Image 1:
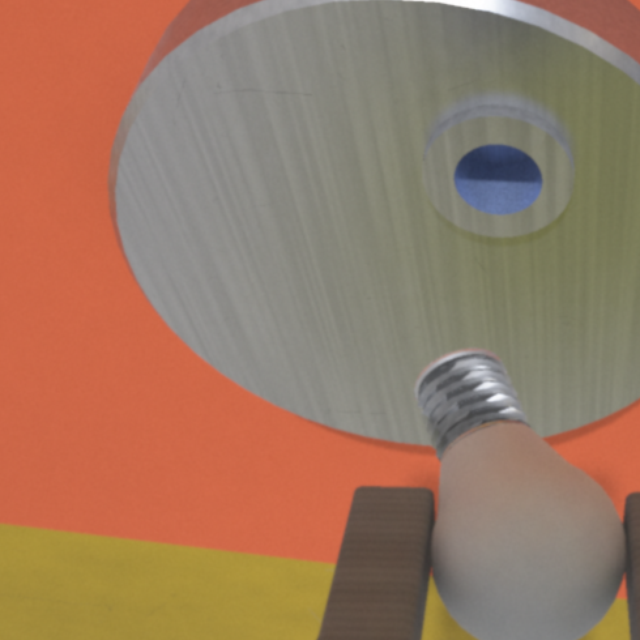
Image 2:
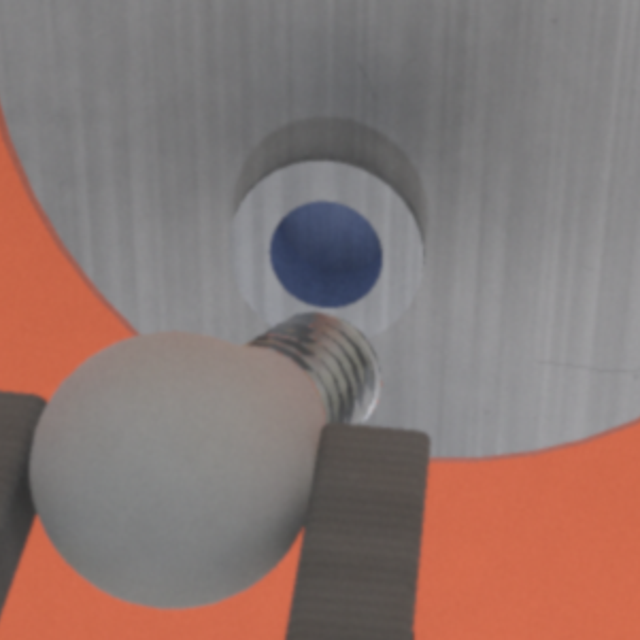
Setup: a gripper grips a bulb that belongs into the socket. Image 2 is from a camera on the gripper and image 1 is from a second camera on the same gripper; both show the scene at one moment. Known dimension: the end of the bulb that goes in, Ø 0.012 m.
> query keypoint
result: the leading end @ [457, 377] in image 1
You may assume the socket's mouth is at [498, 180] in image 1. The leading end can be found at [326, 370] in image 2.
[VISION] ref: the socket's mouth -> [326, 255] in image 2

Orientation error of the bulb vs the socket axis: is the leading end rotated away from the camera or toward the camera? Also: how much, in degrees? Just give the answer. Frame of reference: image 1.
1° toward
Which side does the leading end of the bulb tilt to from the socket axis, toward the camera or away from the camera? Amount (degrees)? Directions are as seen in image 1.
1° toward
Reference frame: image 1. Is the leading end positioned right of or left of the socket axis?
Left
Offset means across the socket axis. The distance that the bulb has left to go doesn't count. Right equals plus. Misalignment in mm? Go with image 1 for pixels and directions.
-3 mm
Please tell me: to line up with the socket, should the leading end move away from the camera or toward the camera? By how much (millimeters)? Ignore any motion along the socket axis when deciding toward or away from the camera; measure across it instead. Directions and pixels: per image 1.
2 mm toward
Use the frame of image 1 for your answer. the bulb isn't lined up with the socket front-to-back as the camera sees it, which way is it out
back, away from the camera
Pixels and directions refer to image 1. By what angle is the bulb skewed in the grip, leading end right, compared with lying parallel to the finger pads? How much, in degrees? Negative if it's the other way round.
-22
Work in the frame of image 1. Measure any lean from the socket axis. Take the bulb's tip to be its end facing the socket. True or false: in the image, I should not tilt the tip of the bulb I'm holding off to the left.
True
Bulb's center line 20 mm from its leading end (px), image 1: [511, 510]
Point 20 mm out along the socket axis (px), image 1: [492, 278]
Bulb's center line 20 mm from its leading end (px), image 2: [213, 445]
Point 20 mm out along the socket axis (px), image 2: [306, 323]
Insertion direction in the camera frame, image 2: [-0.02, -0.48, 0.88]
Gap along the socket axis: 35 mm
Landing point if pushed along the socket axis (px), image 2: [359, 241]
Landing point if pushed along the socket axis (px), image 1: [474, 191]
